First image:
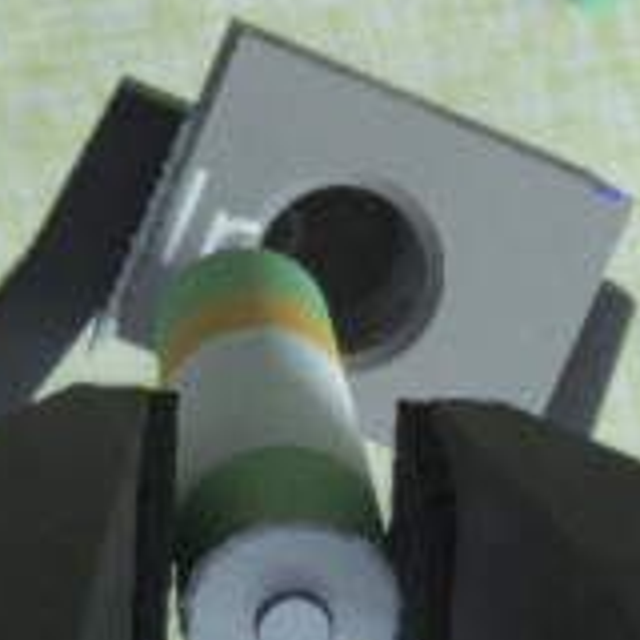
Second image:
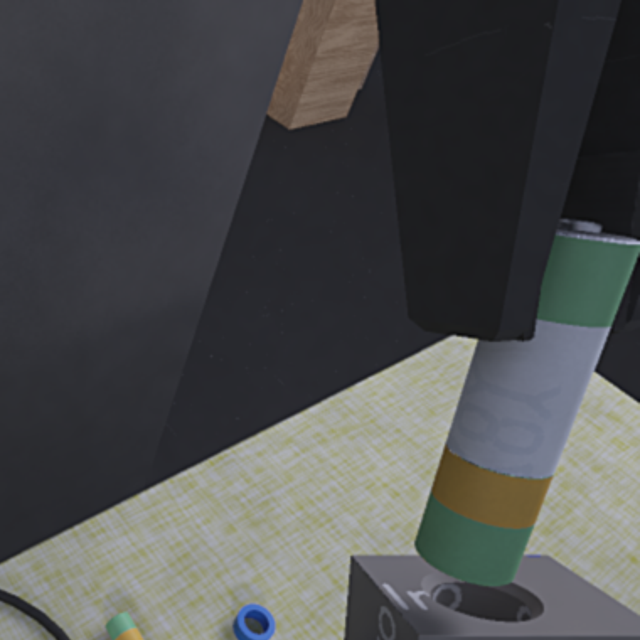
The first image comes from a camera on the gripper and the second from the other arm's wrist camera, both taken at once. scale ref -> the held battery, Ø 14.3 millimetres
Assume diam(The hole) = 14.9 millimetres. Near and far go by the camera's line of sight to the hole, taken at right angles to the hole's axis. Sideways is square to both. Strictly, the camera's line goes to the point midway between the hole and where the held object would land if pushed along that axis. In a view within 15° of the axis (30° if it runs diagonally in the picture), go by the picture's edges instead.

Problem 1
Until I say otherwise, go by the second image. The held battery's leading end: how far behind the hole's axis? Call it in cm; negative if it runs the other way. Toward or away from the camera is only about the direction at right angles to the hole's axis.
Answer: -0.9

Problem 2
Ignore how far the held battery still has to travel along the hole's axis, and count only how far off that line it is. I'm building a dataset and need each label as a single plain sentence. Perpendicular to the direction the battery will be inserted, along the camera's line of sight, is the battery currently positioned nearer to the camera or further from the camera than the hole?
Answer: It is positioned nearer to the camera.

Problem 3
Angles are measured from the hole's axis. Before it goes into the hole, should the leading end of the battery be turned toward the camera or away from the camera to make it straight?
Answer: toward

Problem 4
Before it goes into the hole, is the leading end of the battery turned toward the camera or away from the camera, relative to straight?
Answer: away

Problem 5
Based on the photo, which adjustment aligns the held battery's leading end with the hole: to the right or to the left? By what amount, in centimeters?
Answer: 0.3 cm right

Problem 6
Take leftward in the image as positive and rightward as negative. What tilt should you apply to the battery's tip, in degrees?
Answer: -10°

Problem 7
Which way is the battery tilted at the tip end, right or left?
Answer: Left

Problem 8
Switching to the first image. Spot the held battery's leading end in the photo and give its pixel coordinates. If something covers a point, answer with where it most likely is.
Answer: (241, 326)

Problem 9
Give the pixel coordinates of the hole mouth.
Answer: (342, 273)

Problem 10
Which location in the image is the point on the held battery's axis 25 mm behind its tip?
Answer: (263, 453)

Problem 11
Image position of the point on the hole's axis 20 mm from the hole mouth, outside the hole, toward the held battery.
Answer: (361, 314)

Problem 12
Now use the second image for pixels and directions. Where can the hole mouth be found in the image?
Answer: (480, 594)

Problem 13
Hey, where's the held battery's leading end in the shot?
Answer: (462, 559)

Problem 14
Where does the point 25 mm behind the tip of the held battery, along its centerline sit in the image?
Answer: (514, 410)

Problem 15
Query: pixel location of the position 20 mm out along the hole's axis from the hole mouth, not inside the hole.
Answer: (494, 479)

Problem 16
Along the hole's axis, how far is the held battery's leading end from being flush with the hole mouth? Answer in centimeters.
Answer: 0.9 cm

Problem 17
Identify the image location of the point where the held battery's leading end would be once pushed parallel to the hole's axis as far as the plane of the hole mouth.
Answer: (456, 613)

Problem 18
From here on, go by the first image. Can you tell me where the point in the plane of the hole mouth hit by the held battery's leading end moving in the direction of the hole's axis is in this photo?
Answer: (238, 307)
